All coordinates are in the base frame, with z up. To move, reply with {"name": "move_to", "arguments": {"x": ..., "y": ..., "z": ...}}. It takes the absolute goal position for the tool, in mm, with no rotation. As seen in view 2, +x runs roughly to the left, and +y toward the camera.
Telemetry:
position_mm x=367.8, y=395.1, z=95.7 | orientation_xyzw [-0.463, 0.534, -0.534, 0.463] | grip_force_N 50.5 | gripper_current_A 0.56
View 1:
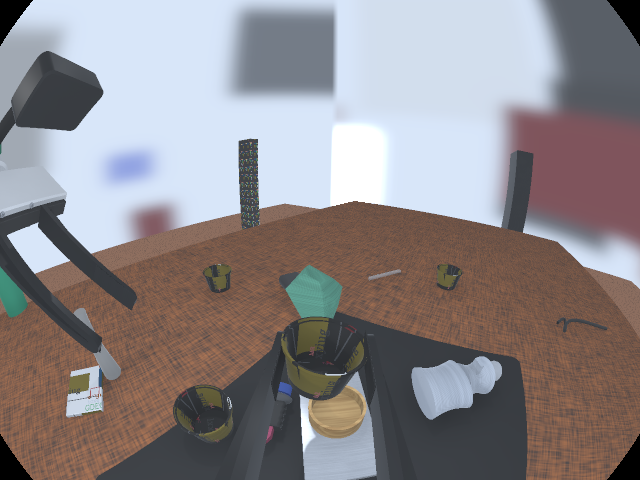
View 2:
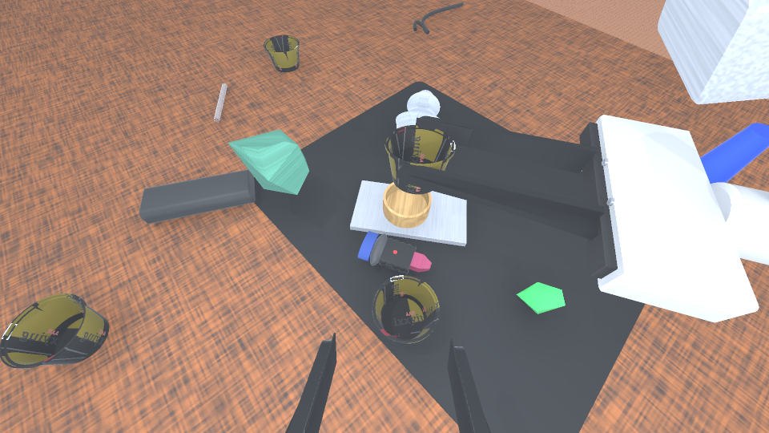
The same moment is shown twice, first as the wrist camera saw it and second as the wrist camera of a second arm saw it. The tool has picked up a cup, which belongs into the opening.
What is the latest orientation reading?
[-0.463, 0.534, -0.534, 0.463]
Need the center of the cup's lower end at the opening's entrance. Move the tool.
{"name": "move_to", "arguments": {"x": 372.4, "y": 378.0, "z": 48.2}}
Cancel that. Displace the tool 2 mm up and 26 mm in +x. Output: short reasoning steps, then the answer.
Now at x=367.8, y=395.1, z=95.7
Move by x=26.0, y=0.0, z=2.0
x: 367.8 + 26.0 = 393.8
y: 395.1 + 0.0 = 395.1
z: 95.7 + 2.0 = 97.7
Final answer: {"name": "move_to", "arguments": {"x": 393.8, "y": 395.1, "z": 97.7}}
